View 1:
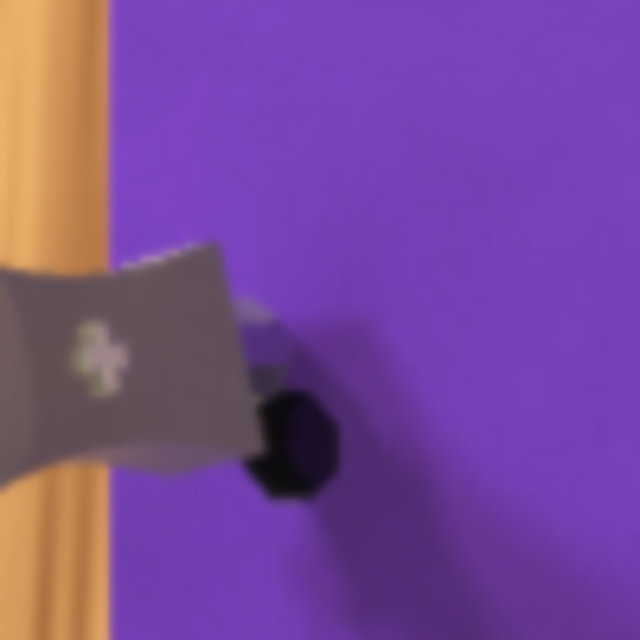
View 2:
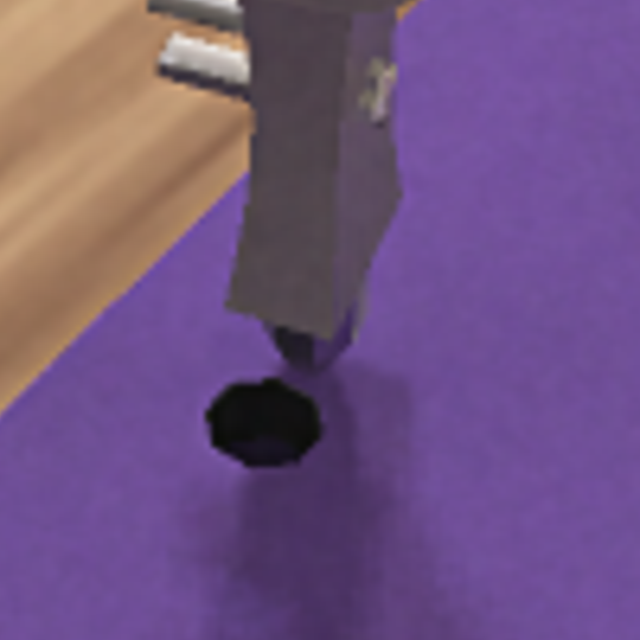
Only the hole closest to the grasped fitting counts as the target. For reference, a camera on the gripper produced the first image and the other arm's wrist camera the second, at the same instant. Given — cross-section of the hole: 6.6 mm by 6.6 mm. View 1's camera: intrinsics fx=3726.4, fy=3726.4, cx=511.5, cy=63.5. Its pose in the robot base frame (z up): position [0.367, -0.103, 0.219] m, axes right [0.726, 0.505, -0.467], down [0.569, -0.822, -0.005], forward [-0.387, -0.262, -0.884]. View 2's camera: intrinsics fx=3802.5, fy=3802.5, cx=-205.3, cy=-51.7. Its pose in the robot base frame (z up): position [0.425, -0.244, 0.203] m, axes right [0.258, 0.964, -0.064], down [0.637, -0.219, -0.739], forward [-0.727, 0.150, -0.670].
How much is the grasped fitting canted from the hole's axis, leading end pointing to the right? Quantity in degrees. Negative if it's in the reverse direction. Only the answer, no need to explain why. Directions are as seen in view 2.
-1
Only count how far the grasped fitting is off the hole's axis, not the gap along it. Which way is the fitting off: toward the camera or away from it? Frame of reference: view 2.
Away from the camera, 5 mm.
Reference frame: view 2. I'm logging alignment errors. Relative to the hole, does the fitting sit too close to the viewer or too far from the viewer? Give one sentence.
It sits too far from the viewer.
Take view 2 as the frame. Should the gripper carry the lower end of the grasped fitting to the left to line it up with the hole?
Yes
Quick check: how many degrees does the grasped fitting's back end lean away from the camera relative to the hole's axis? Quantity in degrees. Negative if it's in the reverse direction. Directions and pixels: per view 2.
1
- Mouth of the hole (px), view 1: [289, 445]
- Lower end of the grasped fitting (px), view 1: [277, 350]
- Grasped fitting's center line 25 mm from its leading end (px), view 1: [40, 373]
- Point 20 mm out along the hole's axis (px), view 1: [103, 476]
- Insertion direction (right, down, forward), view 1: [0.47, 0.00, 0.88]
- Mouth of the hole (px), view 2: [264, 422]
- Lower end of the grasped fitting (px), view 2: [308, 358]
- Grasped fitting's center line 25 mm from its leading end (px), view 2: [324, 63]
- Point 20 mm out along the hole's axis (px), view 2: [270, 193]
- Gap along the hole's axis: 0 mm
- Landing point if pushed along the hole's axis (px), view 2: [308, 360]
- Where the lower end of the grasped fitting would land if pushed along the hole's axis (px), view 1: [279, 349]
